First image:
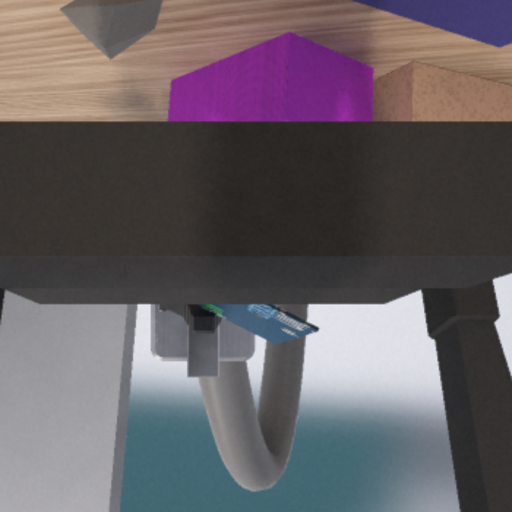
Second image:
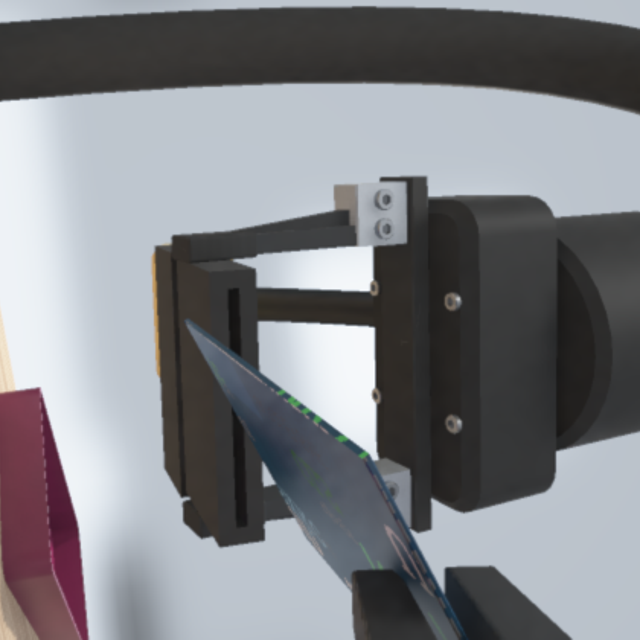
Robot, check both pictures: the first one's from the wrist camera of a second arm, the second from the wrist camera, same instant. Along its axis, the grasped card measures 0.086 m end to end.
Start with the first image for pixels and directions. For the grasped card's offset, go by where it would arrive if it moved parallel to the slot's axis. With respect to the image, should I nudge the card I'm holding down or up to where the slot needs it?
down
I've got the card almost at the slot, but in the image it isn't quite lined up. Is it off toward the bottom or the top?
top
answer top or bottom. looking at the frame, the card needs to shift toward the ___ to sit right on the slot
bottom
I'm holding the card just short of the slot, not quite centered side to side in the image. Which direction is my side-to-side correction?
Rightward.
